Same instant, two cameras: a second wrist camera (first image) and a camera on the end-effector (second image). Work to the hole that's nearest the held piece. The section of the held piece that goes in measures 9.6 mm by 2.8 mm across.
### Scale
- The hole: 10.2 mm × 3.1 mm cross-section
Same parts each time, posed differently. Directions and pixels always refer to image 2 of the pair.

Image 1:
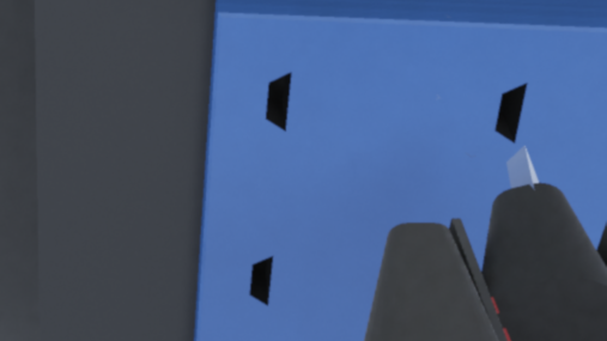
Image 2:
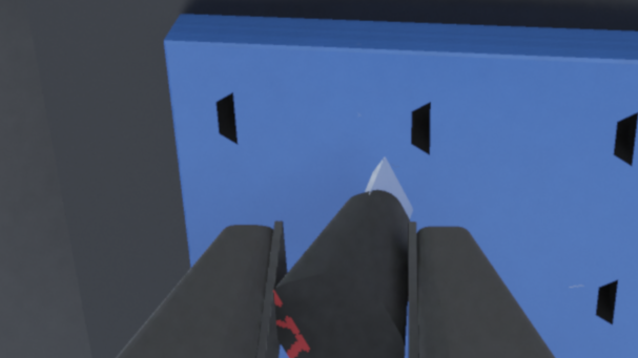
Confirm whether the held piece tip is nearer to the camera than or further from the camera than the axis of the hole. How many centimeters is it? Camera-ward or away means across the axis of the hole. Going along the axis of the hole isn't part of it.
0.20 cm nearer
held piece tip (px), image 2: [391, 184]
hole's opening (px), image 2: [420, 128]
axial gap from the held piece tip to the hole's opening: 1.98 cm

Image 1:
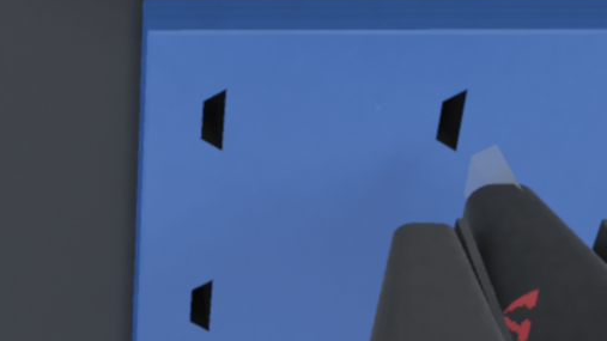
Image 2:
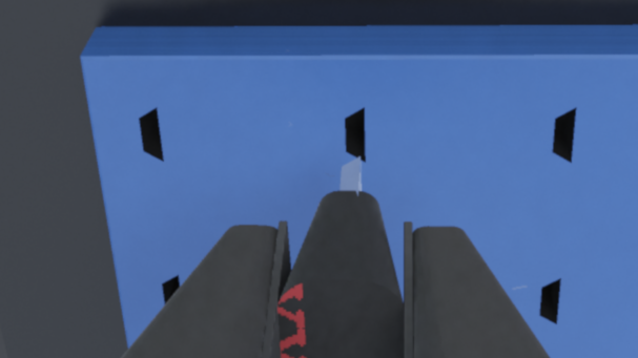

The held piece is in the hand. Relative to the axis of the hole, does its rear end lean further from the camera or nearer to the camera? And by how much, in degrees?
0°

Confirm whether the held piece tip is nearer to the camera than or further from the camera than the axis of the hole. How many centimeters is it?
0.00 cm
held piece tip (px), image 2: [351, 182]
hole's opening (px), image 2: [355, 135]
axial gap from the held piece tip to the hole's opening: 1.28 cm

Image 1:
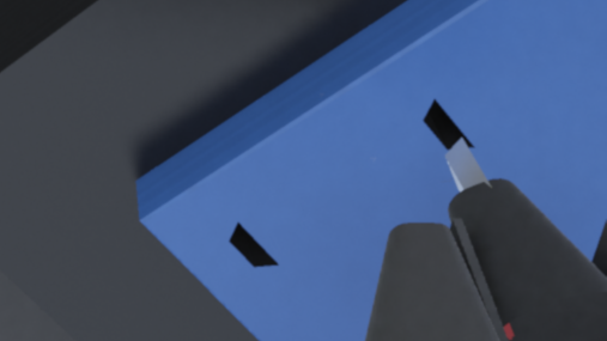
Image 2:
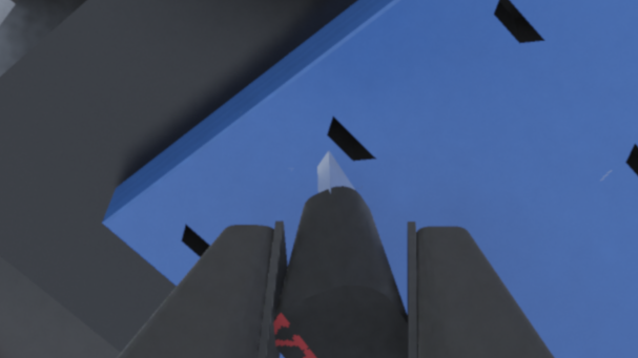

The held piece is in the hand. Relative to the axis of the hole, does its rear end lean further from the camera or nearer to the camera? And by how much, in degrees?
4° further

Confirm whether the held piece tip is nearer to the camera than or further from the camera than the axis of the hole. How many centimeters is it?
0.14 cm nearer
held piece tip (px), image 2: [335, 175]
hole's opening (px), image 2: [347, 142]
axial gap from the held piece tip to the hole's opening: 1.12 cm

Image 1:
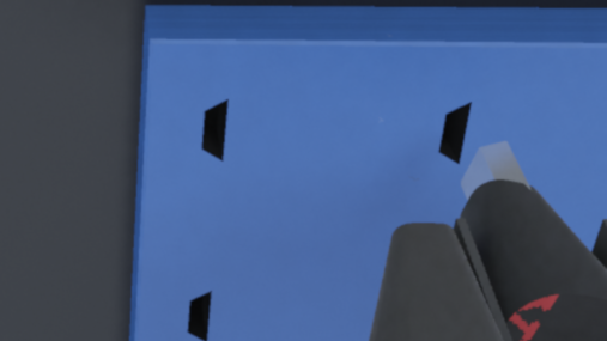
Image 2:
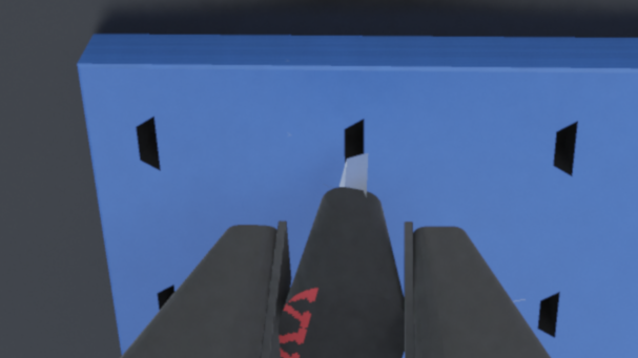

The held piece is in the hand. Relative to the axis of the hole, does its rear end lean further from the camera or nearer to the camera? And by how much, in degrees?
4° further

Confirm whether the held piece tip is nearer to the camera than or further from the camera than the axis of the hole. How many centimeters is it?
0.18 cm nearer
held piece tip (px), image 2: [351, 175]
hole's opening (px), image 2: [354, 146]
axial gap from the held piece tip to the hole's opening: 1.06 cm

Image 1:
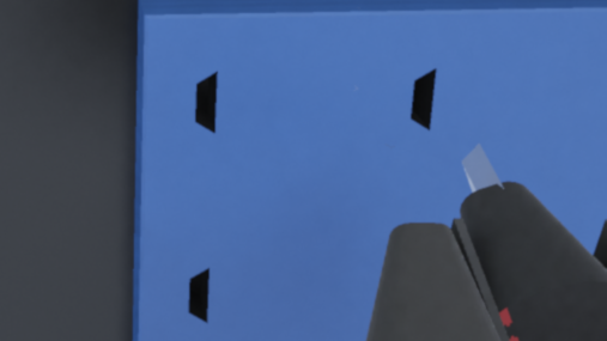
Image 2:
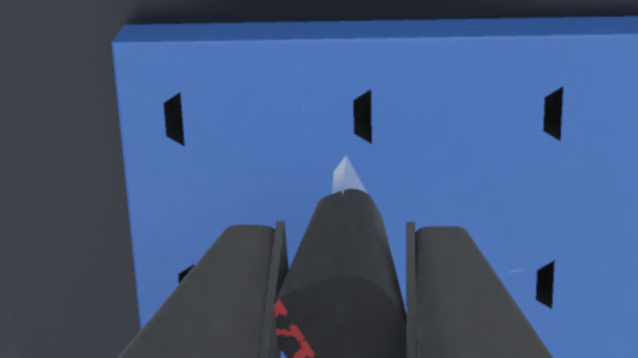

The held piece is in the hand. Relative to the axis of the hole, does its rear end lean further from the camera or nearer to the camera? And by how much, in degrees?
9° further

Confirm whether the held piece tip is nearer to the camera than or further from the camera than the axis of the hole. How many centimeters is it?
0.10 cm nearer
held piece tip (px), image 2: [351, 182]
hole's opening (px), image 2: [362, 116]
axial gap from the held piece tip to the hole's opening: 2.75 cm
